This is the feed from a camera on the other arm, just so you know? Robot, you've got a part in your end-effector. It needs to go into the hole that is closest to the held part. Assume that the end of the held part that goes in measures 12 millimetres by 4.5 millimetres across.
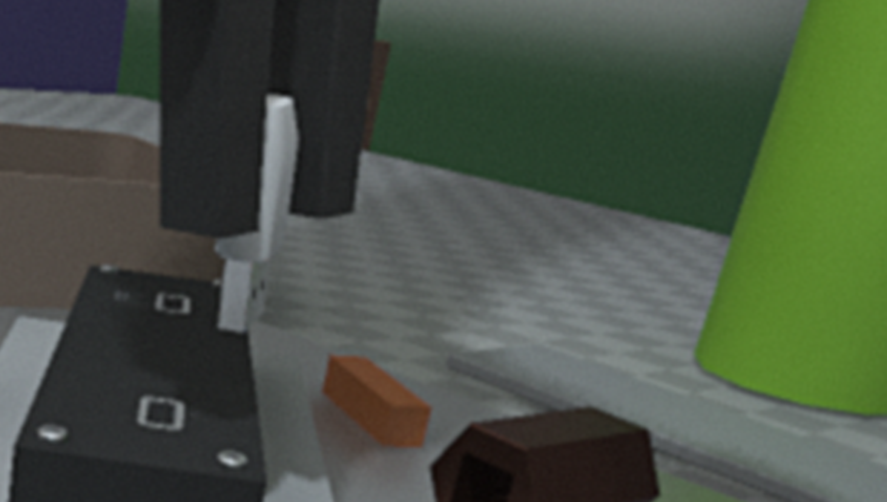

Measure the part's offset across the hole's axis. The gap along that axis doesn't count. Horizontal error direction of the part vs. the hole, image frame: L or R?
R
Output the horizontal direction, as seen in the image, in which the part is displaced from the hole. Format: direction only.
right
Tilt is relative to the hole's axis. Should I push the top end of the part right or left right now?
Right
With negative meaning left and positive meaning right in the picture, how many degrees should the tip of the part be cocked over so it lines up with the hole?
-3°
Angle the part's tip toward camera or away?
toward
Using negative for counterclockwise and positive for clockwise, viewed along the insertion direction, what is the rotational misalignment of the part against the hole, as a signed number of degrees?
+17°
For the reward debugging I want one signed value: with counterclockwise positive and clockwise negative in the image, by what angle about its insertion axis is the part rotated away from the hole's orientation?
-17°
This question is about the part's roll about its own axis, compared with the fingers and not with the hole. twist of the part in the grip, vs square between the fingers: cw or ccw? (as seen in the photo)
ccw
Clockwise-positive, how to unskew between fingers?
+25°
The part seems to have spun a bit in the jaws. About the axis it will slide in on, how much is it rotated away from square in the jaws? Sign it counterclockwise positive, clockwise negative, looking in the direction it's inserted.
25°
